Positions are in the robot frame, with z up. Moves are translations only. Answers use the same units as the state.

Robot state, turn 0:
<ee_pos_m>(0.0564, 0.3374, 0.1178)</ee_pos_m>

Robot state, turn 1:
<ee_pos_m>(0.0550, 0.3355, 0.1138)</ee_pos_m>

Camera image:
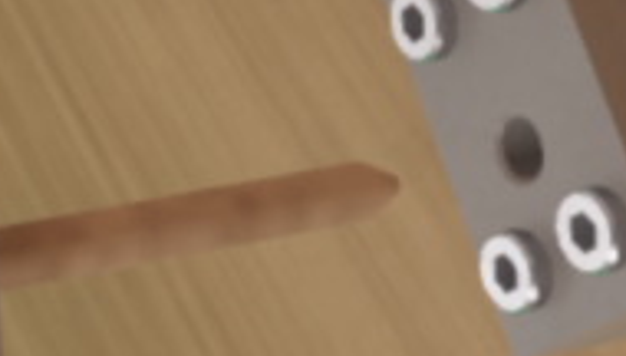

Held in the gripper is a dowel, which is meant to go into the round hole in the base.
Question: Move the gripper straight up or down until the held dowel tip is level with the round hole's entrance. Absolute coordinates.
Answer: (0.0550, 0.3355, 0.1039)
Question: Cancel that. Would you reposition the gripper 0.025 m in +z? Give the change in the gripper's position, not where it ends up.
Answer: (0.0000, 0.0000, 0.0250)
